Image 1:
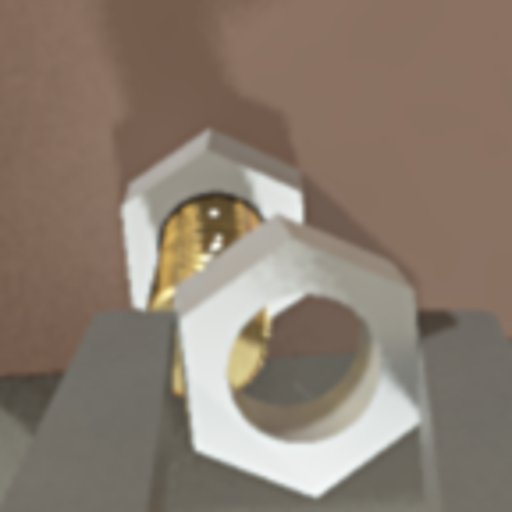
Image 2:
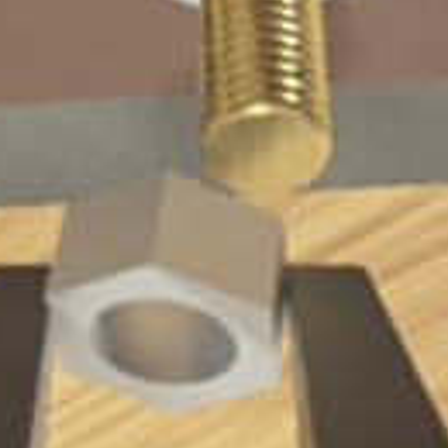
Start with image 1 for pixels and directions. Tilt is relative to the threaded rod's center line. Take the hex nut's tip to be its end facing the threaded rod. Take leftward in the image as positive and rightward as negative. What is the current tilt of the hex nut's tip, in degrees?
8°

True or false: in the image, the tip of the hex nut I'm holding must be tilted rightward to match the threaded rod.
True

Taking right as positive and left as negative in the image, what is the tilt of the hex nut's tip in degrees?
-8°

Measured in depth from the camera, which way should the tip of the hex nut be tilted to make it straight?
Toward the camera

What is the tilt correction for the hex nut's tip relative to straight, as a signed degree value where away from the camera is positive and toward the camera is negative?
-4°

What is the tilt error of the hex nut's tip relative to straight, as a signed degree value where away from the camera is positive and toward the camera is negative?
+4°

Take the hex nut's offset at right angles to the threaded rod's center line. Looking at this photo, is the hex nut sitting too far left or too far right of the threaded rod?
It's sitting too far right.

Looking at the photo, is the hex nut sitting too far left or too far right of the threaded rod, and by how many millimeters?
Too far right, 7.6 mm

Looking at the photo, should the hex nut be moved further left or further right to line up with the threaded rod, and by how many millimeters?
Further left, 7.6 mm

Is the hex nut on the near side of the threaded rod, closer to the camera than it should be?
Yes
